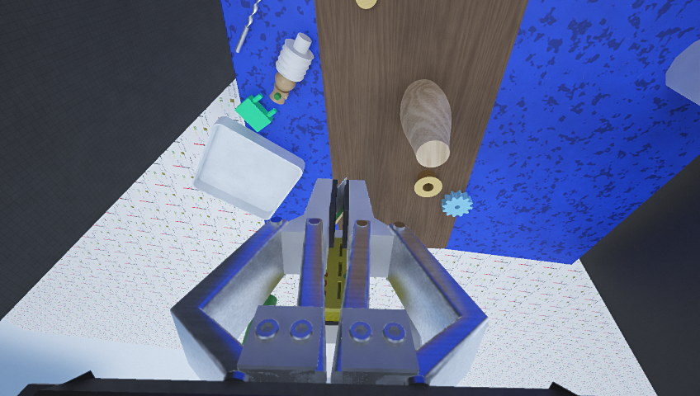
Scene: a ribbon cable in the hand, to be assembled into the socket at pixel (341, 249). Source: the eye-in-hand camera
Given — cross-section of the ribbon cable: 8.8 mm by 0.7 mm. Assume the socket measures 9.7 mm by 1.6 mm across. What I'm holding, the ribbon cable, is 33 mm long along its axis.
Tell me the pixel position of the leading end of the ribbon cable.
(338, 220)
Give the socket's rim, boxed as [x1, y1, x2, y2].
[339, 242, 342, 256]
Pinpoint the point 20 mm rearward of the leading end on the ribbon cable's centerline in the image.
(340, 198)
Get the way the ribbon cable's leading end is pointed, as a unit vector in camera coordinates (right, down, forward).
[-0.10, 0.65, 0.76]
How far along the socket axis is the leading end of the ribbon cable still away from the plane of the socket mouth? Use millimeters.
14.5 mm
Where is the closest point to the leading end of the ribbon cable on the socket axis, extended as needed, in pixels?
(341, 235)
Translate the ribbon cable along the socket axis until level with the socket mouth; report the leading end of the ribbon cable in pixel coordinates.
(337, 234)
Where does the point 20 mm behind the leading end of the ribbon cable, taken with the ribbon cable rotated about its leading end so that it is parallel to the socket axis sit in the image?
(339, 197)
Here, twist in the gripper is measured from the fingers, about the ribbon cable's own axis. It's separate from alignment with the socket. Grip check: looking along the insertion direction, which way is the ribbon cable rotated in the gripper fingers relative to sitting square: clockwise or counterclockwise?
Clockwise
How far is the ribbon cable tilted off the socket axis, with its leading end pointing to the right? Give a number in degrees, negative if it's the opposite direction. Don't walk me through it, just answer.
-2
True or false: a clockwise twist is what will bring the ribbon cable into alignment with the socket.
False
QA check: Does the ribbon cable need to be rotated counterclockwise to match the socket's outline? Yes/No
Yes
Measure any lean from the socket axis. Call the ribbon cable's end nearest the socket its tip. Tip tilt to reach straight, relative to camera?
3° toward the camera.
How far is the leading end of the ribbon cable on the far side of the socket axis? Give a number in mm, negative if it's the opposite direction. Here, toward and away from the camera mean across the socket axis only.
11.0
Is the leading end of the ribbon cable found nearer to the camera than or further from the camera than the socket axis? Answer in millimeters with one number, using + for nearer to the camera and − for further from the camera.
-11.0
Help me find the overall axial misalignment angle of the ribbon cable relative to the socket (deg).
4
